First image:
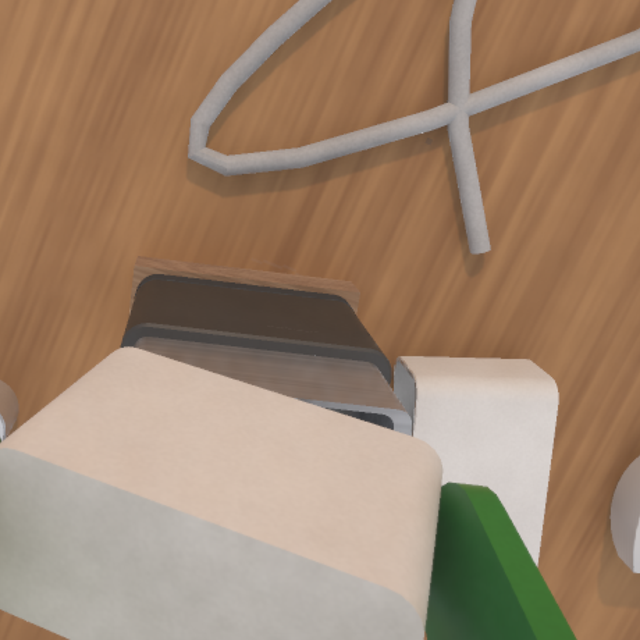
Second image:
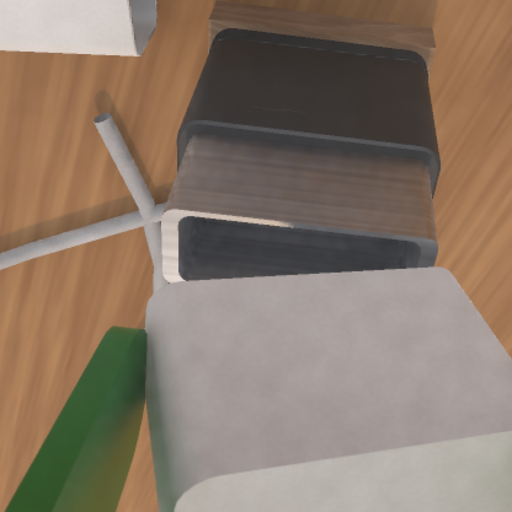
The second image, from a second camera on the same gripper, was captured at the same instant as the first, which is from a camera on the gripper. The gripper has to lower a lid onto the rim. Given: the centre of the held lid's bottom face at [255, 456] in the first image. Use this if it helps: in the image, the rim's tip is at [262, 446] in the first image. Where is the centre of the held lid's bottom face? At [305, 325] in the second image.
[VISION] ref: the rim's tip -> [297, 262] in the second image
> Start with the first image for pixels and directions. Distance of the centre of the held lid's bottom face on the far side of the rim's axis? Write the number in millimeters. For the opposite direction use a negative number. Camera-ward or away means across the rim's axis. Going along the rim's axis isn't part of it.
-4
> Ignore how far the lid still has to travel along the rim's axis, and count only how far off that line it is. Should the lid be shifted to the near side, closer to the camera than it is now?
No
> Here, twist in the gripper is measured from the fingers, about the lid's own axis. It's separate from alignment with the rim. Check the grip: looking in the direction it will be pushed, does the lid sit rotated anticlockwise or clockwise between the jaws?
It sits rotated clockwise between the jaws.
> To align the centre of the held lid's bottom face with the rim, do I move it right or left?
Right
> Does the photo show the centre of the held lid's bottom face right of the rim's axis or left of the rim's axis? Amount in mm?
1 mm left
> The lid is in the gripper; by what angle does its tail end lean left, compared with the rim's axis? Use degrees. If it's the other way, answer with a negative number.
20
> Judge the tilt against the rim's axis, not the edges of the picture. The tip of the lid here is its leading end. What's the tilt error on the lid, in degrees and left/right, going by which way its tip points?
20° right
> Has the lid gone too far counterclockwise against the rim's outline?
No
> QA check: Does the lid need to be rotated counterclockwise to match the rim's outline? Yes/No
Yes
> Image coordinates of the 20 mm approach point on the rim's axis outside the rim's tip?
[274, 506]
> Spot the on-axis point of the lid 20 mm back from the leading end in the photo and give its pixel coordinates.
[214, 528]
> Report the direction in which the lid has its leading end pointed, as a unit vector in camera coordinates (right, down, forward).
[0.32, -0.24, 0.92]
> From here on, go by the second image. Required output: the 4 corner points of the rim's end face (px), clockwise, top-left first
[160, 207], [441, 239], [421, 312], [162, 283]
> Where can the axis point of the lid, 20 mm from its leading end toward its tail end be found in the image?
[342, 419]
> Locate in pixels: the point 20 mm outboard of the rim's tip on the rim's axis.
[287, 350]
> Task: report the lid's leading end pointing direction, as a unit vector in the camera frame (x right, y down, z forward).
[-0.30, -0.52, 0.80]
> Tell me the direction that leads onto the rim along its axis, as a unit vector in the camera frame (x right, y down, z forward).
[0.04, -0.59, 0.81]
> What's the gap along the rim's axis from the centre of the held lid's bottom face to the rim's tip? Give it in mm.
11 mm
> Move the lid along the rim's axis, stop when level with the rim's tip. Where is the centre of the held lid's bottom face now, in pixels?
[309, 277]
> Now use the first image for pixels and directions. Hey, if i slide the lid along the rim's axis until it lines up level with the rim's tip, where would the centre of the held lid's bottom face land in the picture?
[250, 425]
